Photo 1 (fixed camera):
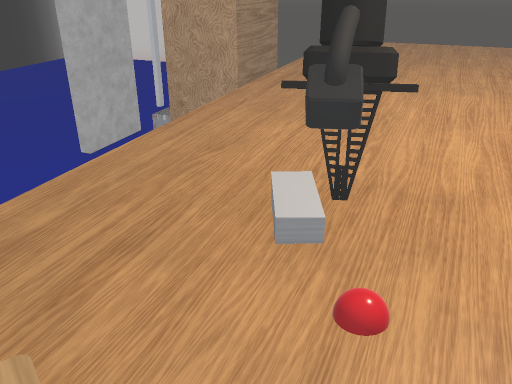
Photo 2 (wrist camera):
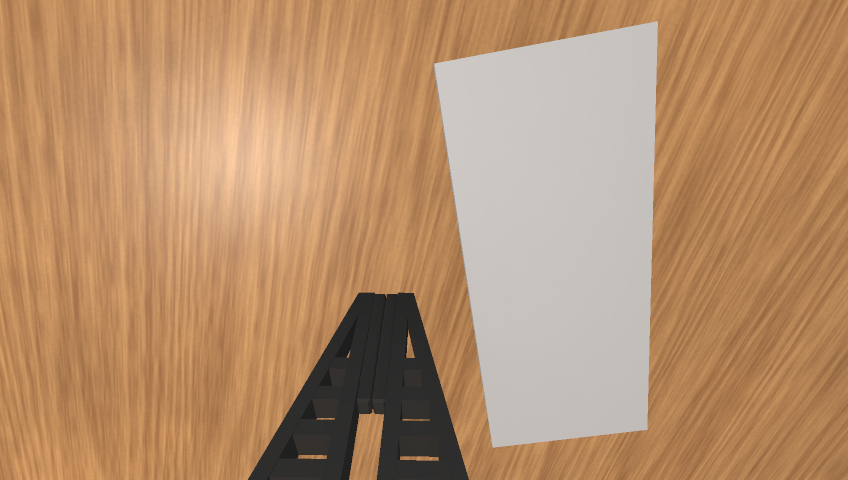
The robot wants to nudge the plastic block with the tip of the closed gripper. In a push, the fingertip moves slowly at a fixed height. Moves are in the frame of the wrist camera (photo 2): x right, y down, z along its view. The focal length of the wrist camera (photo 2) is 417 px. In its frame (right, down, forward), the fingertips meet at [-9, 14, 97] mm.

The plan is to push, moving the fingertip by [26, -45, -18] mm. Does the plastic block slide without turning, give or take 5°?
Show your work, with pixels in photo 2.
The push goes from [386, 299] to [517, 73].
In photo 2, it goes mostly up.
The center of mass is at [544, 255].
The push's line passes left of the center of mass.
Pushing up, left of the center of mass, turns it clockwise.
Answer: No.

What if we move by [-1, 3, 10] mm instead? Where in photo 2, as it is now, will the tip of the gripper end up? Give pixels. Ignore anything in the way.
[386, 304]
